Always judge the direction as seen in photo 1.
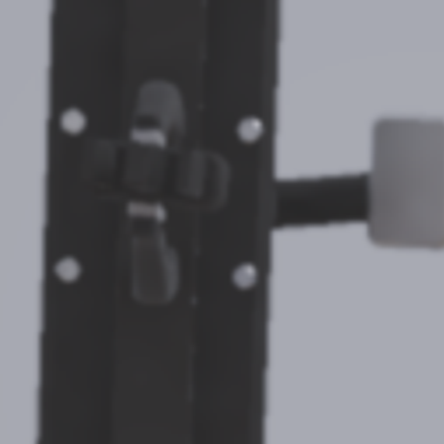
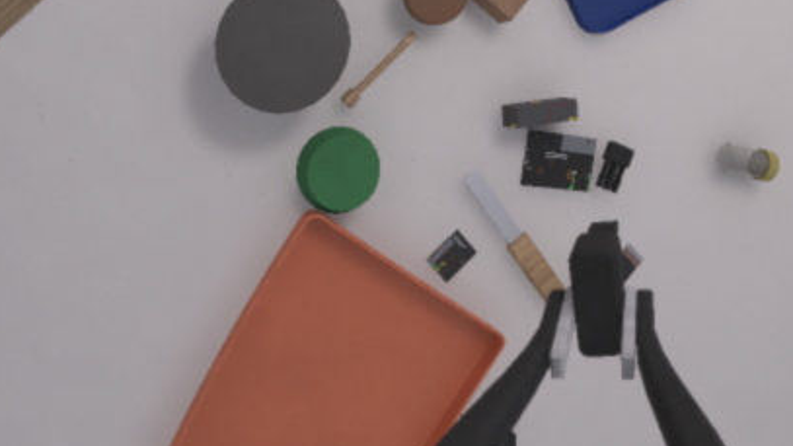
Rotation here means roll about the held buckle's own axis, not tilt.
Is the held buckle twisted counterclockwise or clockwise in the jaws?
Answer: Clockwise
